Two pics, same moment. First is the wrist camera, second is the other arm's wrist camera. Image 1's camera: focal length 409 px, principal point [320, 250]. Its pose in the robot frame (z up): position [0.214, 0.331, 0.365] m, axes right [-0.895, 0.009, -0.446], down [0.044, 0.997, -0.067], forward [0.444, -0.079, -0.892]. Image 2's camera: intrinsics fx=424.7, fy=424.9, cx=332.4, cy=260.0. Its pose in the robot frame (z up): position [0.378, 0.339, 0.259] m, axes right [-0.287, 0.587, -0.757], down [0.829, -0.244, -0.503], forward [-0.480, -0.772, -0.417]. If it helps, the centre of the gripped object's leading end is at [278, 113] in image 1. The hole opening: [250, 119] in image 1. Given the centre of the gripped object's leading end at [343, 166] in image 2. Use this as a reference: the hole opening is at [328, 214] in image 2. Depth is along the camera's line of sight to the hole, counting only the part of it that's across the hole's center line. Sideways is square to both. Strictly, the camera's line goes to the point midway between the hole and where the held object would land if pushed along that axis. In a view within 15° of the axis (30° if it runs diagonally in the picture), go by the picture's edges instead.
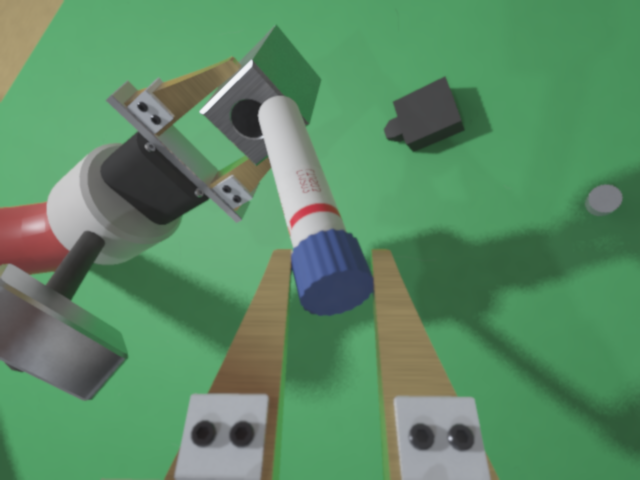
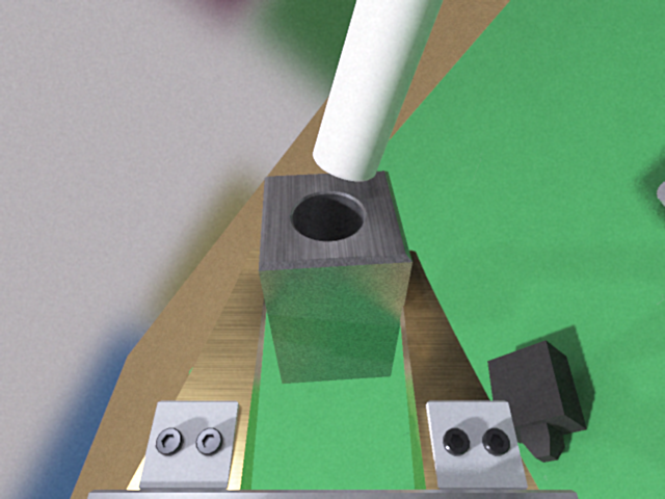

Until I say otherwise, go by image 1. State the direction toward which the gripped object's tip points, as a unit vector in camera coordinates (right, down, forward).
[-0.24, -0.74, 0.63]

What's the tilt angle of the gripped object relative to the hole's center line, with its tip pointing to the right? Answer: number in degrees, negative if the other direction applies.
-20.7

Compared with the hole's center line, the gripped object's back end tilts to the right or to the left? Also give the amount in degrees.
20.7° right

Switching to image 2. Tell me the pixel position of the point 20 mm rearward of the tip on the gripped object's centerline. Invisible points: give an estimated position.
[369, 90]

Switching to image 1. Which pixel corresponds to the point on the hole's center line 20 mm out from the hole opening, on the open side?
[239, 141]

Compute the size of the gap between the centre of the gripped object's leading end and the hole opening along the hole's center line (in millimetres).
4.4

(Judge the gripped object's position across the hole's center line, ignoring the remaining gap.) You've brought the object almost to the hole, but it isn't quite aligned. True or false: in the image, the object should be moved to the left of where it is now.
True

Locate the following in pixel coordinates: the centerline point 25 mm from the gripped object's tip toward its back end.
[290, 148]

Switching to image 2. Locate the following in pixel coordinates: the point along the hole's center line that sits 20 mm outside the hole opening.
[326, 143]

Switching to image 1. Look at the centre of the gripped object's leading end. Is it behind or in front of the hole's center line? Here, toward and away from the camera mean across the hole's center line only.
In front

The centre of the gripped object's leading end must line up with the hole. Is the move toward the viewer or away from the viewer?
Away

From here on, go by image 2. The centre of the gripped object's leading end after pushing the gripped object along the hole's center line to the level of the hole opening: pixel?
[343, 180]

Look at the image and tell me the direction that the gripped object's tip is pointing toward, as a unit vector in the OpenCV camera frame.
[-0.29, 0.78, 0.56]

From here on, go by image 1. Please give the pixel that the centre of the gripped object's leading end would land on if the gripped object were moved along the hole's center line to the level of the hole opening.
[280, 109]
